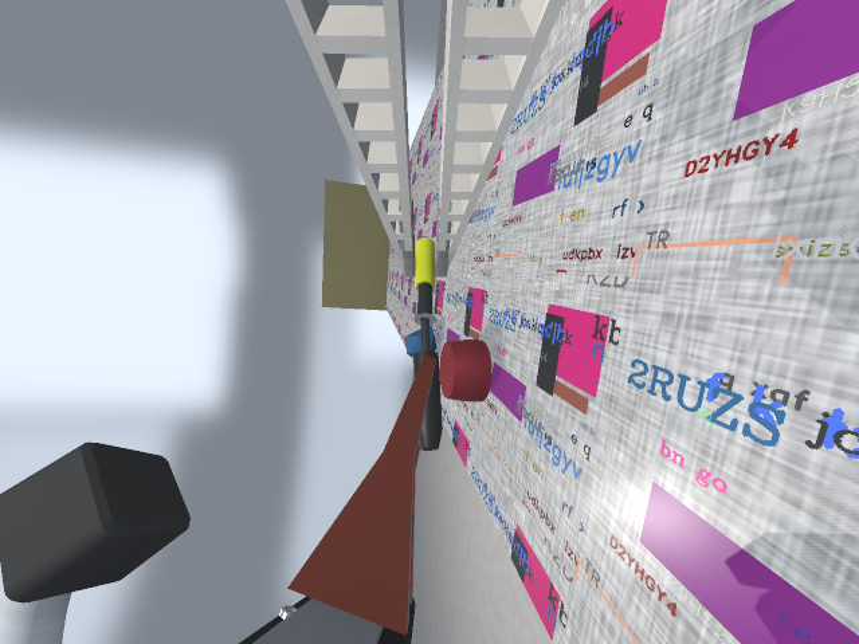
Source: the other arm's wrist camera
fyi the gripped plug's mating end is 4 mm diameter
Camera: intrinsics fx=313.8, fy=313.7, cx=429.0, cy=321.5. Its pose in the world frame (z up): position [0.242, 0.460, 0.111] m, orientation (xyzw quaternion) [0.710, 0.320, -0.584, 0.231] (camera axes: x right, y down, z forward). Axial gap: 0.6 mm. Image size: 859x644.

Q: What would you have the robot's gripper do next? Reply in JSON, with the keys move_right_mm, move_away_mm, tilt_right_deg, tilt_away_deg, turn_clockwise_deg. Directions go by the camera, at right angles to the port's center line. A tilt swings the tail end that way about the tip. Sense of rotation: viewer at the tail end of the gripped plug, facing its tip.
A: {"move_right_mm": 0.1, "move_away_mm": 0.2, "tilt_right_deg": -2, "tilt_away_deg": 0, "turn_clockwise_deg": 0}
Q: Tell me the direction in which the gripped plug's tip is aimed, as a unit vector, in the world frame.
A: [-0.98, 0.22, -0.04]
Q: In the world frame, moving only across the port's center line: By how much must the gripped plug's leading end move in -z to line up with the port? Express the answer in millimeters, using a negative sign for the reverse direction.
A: 0.1
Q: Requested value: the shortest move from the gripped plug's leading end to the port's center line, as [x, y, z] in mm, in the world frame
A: [0.0, -0.2, -0.1]
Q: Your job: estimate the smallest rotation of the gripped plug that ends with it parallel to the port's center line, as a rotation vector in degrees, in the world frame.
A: [0, -2, 0]
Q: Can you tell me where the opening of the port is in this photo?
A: x=425, y=319
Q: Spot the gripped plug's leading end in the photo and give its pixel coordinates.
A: x=425, y=320
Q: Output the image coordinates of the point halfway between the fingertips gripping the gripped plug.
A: x=430, y=367
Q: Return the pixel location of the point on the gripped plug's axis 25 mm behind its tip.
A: x=426, y=370
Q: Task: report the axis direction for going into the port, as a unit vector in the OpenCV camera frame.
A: [-0.01, -0.85, 0.52]
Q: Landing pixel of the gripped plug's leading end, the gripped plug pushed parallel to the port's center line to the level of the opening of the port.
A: x=425, y=319
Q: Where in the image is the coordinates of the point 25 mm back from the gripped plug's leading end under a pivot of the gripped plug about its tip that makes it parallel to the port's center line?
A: x=425, y=370
